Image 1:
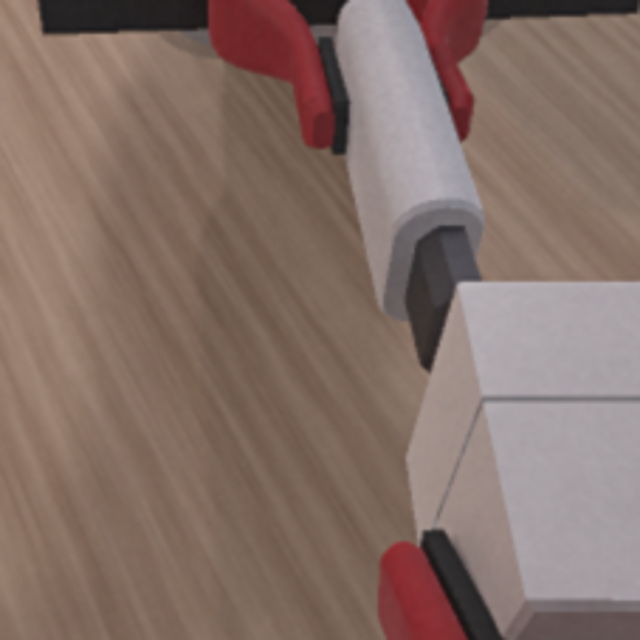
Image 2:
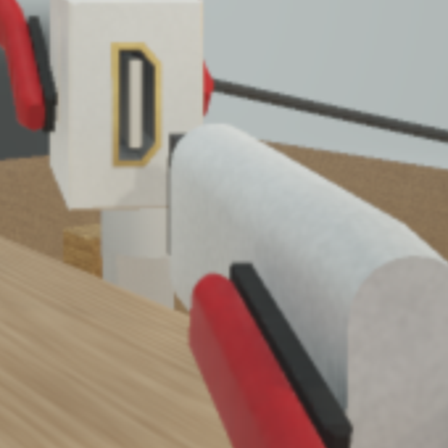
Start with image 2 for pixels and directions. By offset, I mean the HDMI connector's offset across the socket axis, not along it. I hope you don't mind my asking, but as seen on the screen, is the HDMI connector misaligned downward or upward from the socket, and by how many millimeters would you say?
Downward, 8.6 mm
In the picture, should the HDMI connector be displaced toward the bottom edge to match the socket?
No
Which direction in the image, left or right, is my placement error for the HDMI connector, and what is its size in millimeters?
Right, 3.8 mm
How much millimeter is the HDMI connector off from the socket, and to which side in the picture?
3.8 mm to the right
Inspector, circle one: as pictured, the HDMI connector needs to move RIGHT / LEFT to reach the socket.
Left
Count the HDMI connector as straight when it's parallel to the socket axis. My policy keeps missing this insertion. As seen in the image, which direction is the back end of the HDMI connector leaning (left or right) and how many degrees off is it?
Right, 4 degrees
